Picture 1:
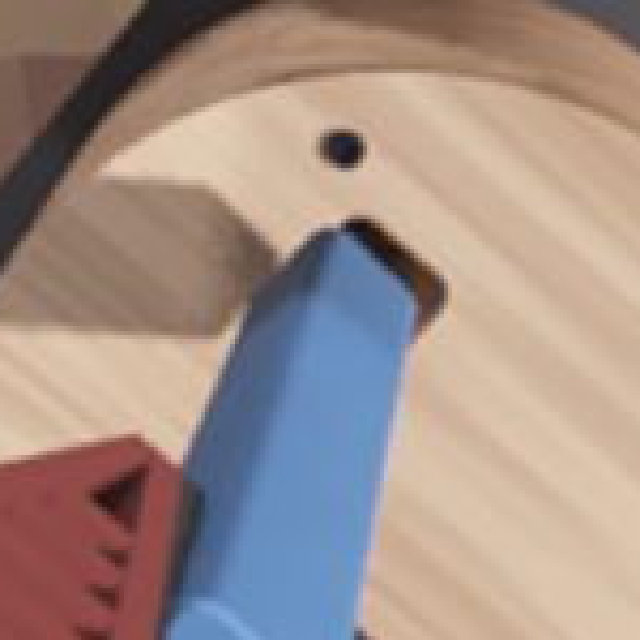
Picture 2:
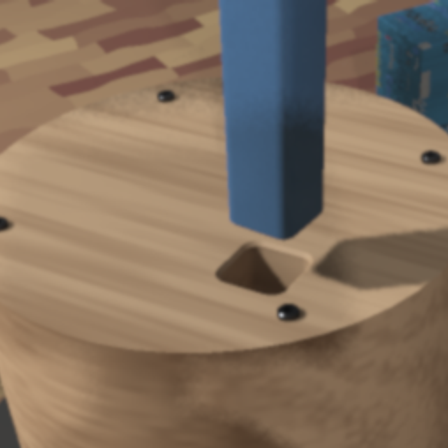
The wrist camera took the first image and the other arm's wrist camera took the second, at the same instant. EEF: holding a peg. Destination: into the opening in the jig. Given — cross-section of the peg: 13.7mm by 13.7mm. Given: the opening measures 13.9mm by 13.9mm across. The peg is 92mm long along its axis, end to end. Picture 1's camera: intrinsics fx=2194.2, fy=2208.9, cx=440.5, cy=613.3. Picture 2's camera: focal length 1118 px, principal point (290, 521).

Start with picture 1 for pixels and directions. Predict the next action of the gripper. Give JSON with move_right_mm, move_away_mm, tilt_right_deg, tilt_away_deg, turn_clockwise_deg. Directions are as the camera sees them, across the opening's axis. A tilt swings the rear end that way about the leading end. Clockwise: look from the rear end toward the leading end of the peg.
{"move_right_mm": 2.9, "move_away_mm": 2.1, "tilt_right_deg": 2, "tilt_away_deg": 0, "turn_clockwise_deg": -3}
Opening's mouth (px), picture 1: (361, 296)
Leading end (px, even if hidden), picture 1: (332, 306)
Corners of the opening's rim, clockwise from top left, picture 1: (354, 207), (451, 291), (368, 383), (271, 302)
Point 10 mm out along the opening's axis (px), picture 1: (357, 325)
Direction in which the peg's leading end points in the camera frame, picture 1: [0.05, -0.42, 0.91]
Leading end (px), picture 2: (276, 216)
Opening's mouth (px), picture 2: (264, 267)
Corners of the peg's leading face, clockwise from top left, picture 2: (227, 222), (266, 191), (324, 210), (287, 242)
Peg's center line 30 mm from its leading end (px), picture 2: (274, 50)
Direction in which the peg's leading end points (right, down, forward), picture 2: [0.00, 0.69, 0.72]
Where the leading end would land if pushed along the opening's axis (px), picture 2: (280, 272)
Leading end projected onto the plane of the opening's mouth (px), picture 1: (337, 274)
